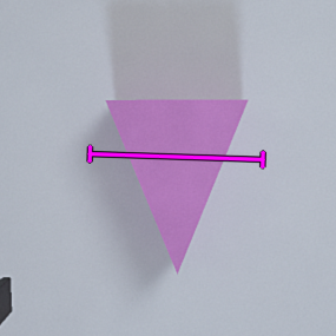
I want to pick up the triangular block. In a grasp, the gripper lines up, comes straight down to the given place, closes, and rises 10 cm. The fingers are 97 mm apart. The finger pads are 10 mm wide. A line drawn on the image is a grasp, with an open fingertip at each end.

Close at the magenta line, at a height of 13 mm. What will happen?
It's held firmly, and lifts cleanly.
